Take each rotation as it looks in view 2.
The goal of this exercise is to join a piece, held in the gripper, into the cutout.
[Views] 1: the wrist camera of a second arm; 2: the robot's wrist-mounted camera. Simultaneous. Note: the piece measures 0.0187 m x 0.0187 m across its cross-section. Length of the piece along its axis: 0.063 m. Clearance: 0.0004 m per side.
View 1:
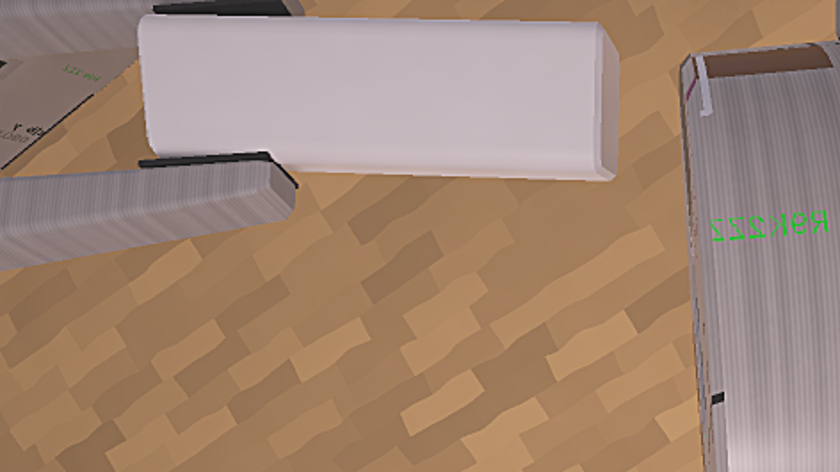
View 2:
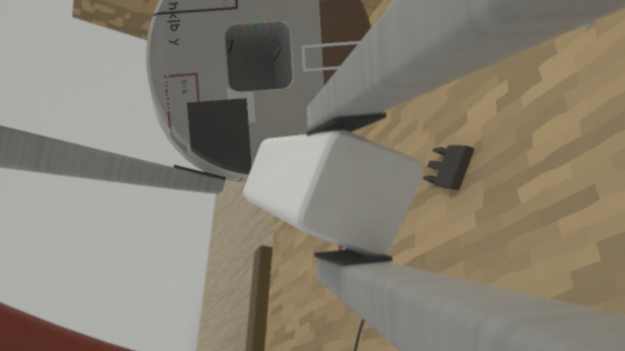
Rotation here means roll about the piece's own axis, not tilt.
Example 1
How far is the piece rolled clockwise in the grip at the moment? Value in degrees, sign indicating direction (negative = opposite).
25
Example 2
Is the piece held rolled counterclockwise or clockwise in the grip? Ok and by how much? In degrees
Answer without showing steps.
25 degrees clockwise
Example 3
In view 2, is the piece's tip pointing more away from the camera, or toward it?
away
